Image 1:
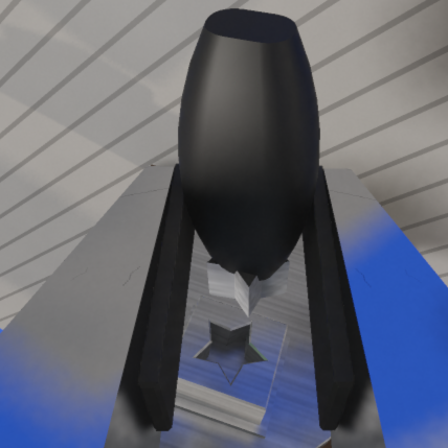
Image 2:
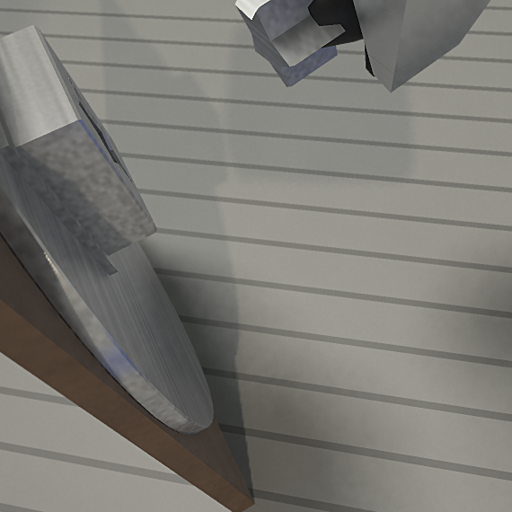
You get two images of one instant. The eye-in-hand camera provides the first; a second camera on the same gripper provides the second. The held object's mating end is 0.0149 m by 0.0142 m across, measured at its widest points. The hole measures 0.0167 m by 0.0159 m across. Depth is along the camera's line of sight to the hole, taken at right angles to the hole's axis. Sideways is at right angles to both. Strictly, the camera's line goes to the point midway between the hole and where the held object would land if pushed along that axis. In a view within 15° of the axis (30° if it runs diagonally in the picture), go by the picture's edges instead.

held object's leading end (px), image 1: (247, 284)
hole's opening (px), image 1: (230, 347)
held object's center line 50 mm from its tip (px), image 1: (250, 55)
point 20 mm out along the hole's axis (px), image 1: (243, 300)
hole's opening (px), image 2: (100, 132)
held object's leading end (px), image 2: (264, 45)
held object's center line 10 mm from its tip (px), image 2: (314, 12)
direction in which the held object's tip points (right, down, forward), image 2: [-0.77, 0.61, -0.17]
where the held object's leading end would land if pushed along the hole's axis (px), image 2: (92, 121)
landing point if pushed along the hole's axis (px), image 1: (228, 355)

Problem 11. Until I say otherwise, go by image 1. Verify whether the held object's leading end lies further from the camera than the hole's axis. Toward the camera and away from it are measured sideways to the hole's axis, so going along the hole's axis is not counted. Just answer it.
no

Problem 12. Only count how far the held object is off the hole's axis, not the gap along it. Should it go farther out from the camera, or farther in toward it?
Farther out from the camera, 2.3 mm.

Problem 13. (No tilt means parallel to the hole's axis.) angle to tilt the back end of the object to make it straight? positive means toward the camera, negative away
-4.0°

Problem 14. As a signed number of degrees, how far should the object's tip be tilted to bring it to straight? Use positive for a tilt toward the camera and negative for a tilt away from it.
+4.0°

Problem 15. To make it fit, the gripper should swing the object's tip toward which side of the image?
Left

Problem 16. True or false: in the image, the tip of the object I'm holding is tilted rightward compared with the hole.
True

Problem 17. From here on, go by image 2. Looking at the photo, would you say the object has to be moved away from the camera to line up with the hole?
Yes

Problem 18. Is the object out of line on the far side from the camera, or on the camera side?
On the camera side, 1.4 mm.
